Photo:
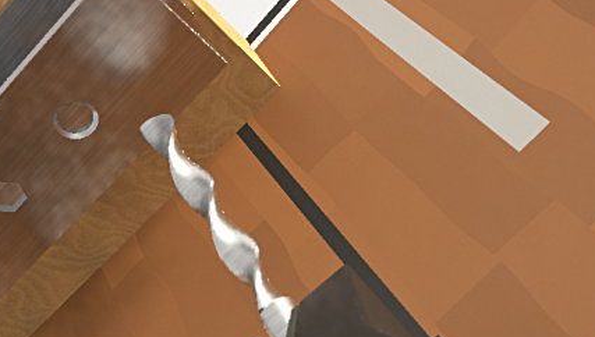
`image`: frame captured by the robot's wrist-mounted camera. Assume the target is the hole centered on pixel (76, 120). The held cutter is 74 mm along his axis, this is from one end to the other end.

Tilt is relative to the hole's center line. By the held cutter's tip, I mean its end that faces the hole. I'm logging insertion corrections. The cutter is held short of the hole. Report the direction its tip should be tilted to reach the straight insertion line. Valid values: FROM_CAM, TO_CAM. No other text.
FROM_CAM
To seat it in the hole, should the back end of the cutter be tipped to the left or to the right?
left
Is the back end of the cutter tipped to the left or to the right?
right
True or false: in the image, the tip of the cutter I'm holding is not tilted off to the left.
False
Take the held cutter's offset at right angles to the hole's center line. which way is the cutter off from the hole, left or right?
right
